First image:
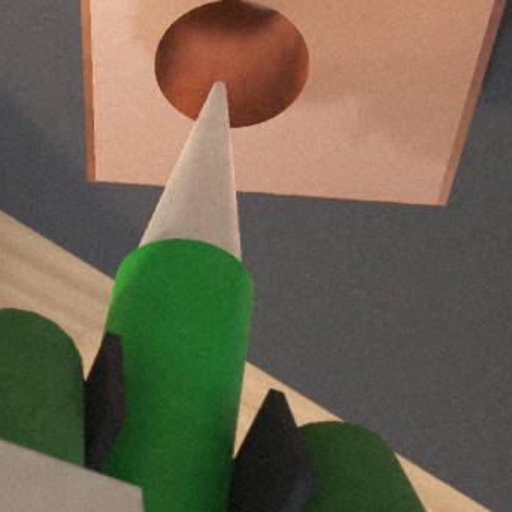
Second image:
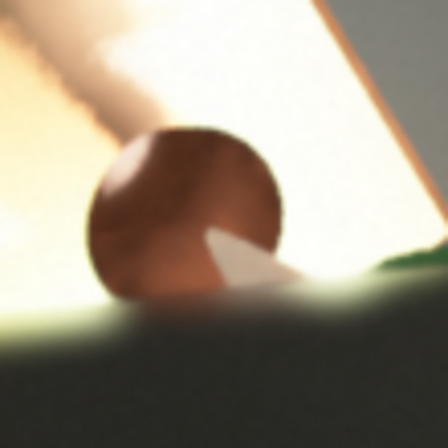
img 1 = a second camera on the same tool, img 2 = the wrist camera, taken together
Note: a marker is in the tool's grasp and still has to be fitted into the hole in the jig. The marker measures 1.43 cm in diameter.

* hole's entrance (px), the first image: [230, 67]
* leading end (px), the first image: [219, 86]
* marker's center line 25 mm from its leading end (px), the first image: [194, 227]
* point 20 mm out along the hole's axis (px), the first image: [211, 175]
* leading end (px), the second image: [213, 236]
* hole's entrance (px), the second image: [187, 227]
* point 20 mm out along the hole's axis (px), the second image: [275, 315]
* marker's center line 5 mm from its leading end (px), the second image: [234, 257]
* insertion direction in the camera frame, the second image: [-0.48, -0.49, 0.72]
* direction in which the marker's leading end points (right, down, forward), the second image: [-0.48, -0.49, 0.72]
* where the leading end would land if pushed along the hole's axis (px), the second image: [204, 227]
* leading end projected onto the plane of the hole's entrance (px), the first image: [221, 75]

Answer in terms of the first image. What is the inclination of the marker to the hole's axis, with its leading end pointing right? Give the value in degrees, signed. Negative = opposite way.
0
